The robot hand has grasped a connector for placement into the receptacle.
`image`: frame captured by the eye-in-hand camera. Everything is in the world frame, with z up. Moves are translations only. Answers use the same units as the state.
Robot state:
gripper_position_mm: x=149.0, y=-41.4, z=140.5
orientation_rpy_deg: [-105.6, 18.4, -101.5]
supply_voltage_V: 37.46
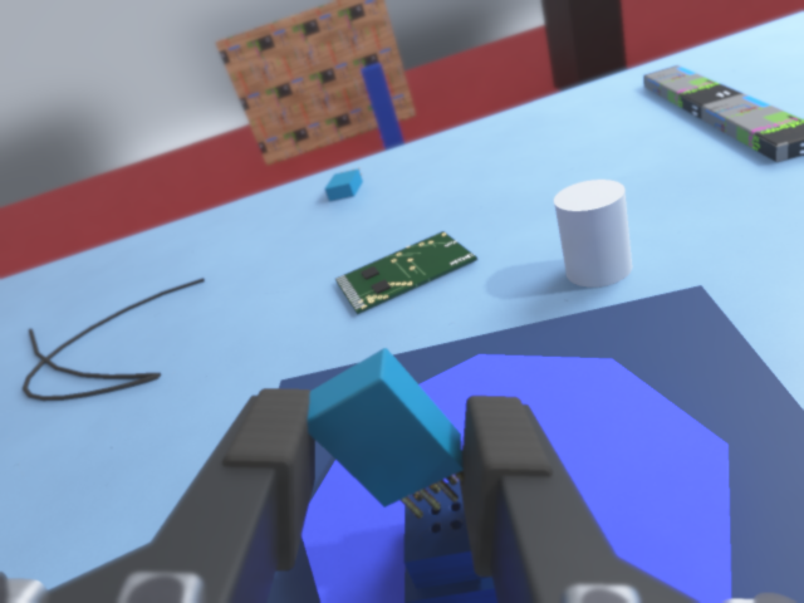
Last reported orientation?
[-105.6, 18.4, -101.5]
